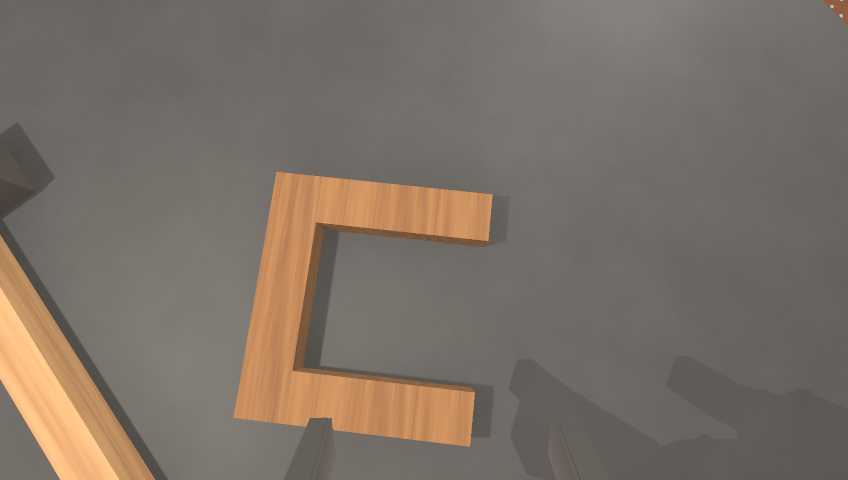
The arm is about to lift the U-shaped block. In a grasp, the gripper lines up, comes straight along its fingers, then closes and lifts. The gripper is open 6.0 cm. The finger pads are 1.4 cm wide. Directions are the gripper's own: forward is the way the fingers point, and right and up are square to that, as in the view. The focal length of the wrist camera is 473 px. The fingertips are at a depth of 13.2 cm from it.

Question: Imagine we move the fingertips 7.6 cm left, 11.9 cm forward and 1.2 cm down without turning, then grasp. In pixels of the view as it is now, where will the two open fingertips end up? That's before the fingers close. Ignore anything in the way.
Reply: [233, 293] and [347, 291]

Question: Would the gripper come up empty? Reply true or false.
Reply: false
